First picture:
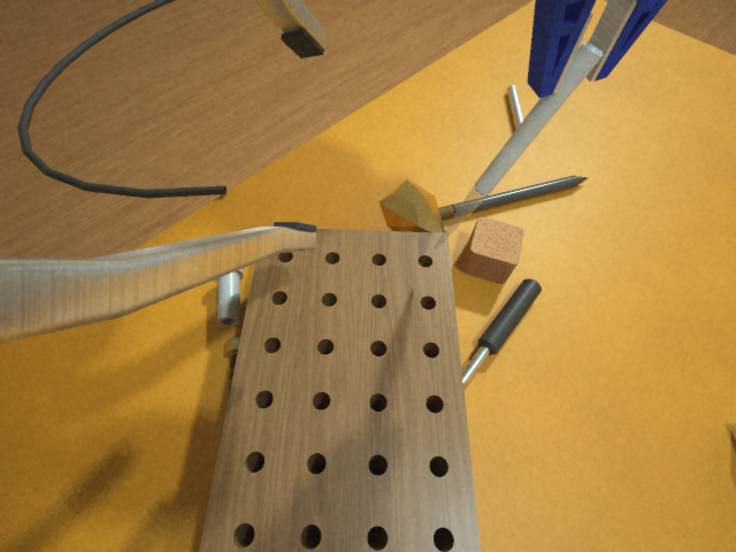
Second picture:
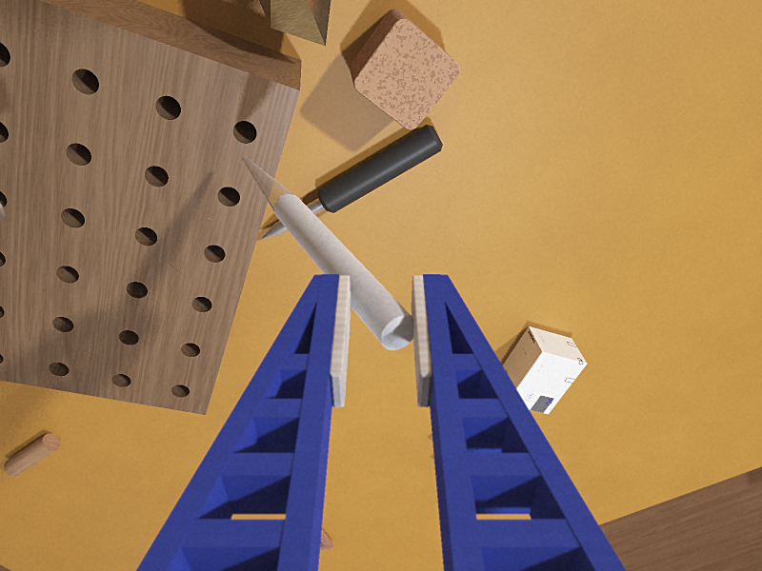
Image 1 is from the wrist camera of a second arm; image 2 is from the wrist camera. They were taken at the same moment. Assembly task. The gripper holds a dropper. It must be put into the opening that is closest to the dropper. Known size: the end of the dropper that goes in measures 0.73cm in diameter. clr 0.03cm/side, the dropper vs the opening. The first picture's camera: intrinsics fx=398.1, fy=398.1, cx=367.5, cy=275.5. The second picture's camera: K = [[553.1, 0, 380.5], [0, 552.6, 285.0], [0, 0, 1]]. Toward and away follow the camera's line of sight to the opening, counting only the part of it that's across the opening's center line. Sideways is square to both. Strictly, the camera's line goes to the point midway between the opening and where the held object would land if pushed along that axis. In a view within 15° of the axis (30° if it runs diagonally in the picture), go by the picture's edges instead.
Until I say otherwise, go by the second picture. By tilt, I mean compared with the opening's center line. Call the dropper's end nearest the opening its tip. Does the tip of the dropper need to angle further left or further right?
Further right
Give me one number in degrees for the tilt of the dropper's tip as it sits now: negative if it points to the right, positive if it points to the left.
+20°
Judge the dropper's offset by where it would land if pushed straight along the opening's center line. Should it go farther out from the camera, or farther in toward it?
Farther in toward the camera, 2.7 mm.
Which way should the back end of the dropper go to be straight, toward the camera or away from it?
Away from the camera, by 9°.
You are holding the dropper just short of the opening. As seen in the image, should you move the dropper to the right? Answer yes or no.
No
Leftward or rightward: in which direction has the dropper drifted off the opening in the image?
Rightward
